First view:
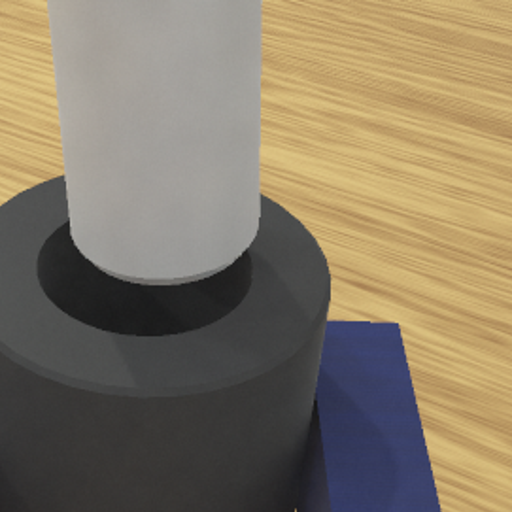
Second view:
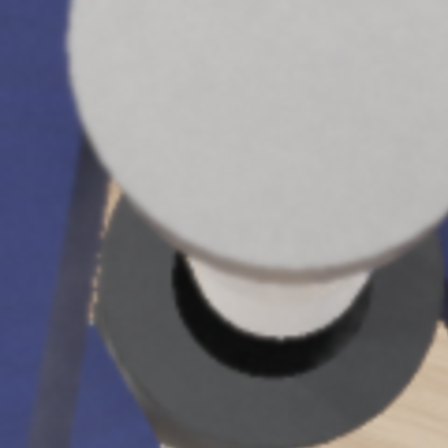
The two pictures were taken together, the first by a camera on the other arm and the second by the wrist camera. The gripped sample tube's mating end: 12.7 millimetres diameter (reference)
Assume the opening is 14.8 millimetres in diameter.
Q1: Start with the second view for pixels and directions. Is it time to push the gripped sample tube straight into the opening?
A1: No. Swing the gripped sample tube's back end 4° to the right, pivoting on its tip. Shift the gripped sample tube 1.9 mm toward the bottom of the picture. Then push it straight in.
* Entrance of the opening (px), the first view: [144, 266]
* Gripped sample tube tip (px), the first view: [165, 233]
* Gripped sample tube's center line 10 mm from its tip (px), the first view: [159, 102]
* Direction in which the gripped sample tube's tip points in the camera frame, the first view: [0.07, 0.71, 0.70]
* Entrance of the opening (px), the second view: [272, 277]
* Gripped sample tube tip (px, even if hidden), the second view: [280, 249]
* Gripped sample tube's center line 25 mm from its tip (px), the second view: [282, 223]
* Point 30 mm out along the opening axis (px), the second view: [309, 235]
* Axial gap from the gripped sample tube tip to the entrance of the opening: 1.7 mm
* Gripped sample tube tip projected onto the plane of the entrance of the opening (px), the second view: [278, 252]
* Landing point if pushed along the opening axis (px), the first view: [163, 254]
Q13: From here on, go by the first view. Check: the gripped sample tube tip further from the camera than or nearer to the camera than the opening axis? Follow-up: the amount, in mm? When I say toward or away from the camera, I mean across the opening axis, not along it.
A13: 1.4 mm further
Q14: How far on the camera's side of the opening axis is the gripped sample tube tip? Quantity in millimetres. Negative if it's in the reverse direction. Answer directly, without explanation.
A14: -1.4
